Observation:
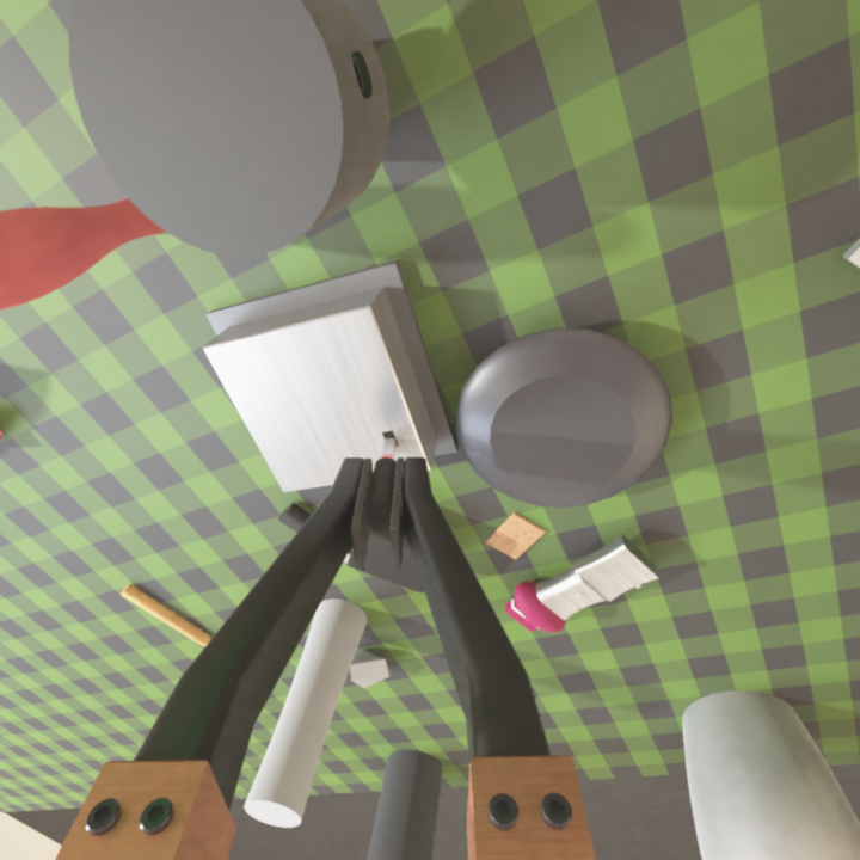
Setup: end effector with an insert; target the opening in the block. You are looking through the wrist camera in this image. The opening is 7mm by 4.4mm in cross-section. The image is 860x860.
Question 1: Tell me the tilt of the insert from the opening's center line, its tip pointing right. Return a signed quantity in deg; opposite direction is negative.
-7

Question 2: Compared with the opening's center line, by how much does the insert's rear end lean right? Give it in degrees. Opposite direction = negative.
+7

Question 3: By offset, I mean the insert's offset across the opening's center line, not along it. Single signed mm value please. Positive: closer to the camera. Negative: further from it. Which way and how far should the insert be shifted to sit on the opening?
2

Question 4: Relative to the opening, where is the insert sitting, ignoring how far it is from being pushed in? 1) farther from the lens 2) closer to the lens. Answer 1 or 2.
1

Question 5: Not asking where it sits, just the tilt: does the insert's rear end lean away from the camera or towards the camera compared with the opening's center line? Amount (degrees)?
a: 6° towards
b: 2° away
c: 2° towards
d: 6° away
a

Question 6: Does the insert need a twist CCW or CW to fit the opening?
It needs a 16° twist CCW.

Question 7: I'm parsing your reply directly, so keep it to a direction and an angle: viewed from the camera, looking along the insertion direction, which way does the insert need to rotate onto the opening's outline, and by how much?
counterclockwise 16°
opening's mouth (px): [390, 439]
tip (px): [390, 445]
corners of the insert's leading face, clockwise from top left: [384, 438], [394, 437], [395, 452], [385, 452]
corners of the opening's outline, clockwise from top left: [381, 432], [392, 430], [398, 445], [387, 447]
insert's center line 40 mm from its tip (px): [381, 514]
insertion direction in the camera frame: [0.14, -0.54, 0.83]
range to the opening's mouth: 19.2 cm
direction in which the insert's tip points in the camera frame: [-0.01, -0.51, 0.86]
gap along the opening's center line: 1 mm
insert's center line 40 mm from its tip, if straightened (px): [362, 518]
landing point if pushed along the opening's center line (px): [390, 444]
